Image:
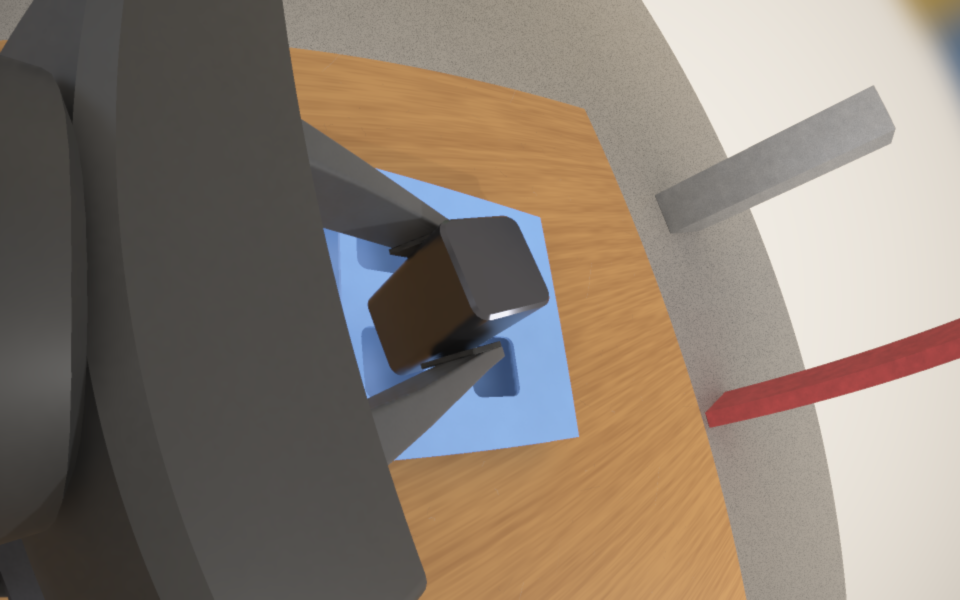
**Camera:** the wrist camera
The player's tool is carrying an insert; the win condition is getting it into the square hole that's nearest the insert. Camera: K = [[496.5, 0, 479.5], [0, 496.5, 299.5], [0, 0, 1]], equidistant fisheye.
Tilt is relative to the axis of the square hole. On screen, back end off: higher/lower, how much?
Higher, 7°

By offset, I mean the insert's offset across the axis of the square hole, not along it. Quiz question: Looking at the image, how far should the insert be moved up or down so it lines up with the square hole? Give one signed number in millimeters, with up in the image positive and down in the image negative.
-9.8 mm

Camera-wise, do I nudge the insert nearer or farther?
farther

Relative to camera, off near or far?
Near

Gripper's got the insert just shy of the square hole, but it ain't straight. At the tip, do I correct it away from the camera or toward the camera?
Toward

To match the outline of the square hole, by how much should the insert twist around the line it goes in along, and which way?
Clockwise, 15°.
